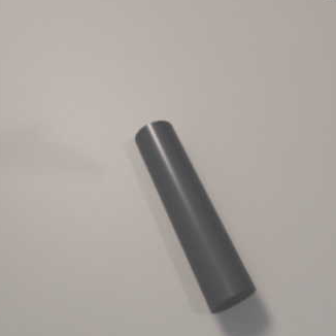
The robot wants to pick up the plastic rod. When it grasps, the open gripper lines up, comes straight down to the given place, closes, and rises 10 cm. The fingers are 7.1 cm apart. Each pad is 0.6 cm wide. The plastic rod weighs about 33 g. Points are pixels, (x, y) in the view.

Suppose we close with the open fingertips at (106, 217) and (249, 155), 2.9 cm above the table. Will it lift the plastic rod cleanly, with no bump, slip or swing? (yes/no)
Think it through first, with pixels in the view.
Way in: clear.
Between the pads: nothing. They close 0.6 cm short of it.
Answer: no
